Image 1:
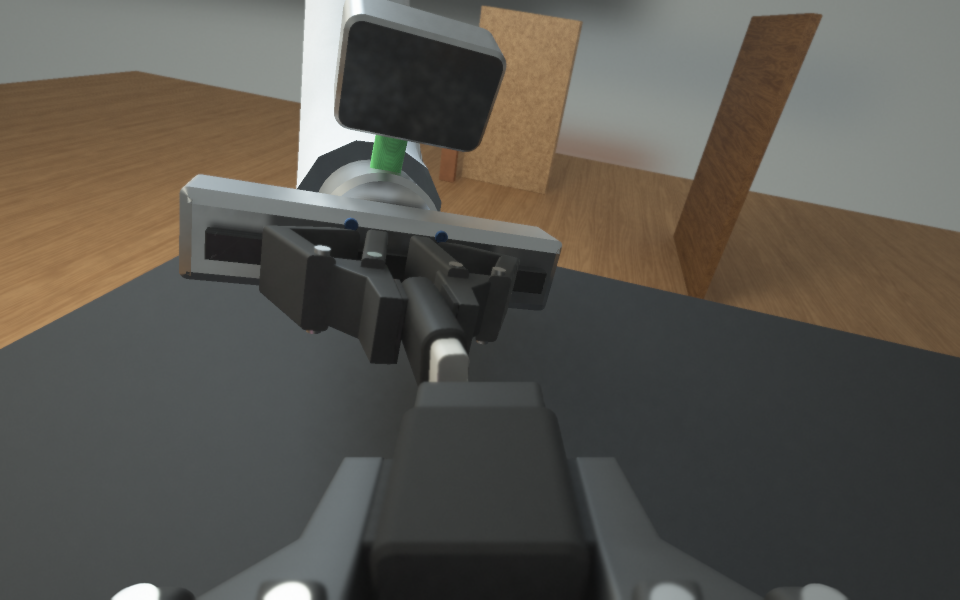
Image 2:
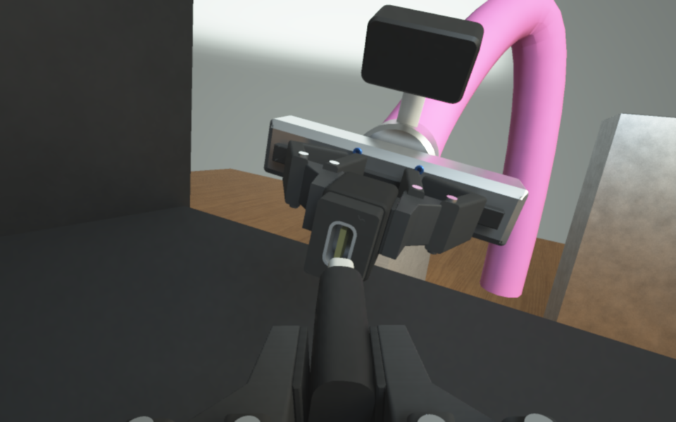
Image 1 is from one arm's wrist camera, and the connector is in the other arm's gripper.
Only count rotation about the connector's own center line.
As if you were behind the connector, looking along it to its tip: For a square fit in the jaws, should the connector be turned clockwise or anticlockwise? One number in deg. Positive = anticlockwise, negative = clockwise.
8
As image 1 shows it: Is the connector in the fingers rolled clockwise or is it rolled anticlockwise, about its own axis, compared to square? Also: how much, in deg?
Anticlockwise, 8 degrees
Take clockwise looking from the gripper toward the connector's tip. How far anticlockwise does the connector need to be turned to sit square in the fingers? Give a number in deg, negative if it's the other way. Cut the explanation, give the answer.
8
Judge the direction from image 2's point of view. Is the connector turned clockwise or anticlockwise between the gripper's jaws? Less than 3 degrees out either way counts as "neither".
Clockwise
